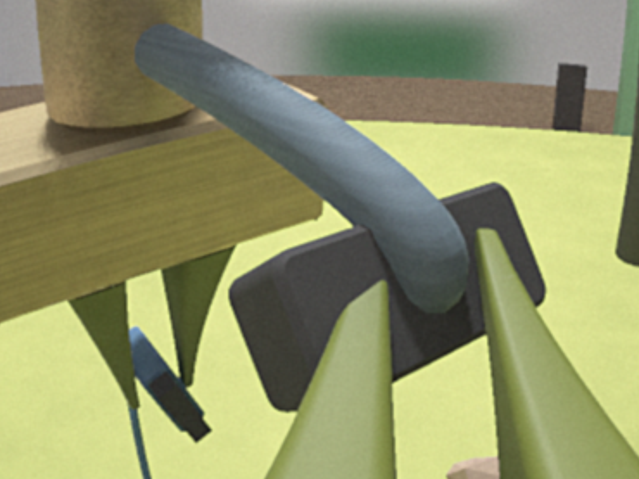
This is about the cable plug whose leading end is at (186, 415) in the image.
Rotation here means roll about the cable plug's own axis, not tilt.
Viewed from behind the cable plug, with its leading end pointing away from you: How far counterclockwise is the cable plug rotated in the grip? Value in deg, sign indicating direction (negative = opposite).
-22
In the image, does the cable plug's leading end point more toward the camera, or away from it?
toward
